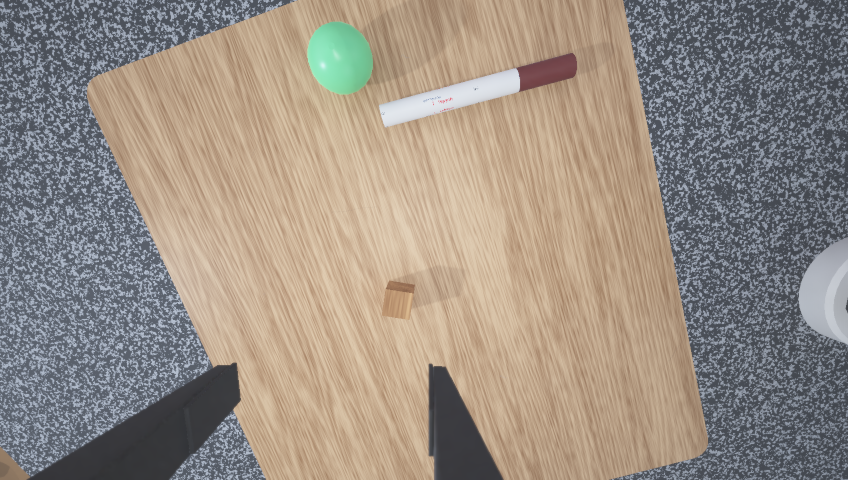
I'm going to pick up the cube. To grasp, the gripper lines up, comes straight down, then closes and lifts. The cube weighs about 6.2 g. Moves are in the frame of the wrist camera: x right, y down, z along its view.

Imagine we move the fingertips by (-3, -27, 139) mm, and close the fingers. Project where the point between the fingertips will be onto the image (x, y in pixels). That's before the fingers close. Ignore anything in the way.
(379, 270)

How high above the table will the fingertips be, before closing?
8 mm

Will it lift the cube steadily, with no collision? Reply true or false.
false

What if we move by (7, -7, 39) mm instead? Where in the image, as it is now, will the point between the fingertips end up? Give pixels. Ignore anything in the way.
(370, 331)

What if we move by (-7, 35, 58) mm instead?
(352, 398)

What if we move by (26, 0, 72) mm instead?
(413, 326)

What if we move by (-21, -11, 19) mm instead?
(296, 336)
